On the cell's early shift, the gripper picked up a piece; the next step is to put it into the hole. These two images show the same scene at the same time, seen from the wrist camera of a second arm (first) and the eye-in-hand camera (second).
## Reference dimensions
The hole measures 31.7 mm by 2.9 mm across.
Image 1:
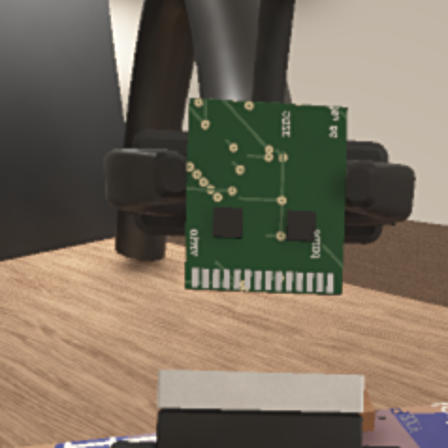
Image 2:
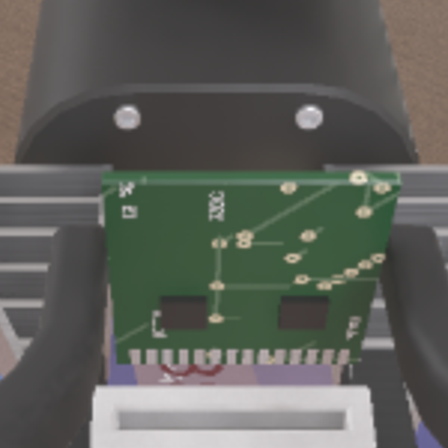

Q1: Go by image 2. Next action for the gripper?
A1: It's lined up and straight, so push it straight in.

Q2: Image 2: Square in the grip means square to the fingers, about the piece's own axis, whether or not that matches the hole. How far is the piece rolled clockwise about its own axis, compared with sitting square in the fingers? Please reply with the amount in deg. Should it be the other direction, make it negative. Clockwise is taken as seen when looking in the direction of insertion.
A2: 0.0
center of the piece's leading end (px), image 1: (263, 292)
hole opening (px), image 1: (261, 372)
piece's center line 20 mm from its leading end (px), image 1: (266, 188)
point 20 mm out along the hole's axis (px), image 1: (264, 269)
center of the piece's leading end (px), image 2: (236, 360)
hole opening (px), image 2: (232, 418)
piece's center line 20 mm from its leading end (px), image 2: (244, 268)
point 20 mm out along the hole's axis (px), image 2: (238, 341)
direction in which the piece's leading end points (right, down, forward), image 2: [0.00, 0.60, 0.80]
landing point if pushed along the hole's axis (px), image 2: (232, 418)
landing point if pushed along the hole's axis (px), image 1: (261, 372)

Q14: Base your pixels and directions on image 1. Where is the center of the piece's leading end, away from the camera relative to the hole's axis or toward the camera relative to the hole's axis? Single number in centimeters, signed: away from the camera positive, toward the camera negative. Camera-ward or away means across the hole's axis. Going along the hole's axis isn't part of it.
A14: 0.0
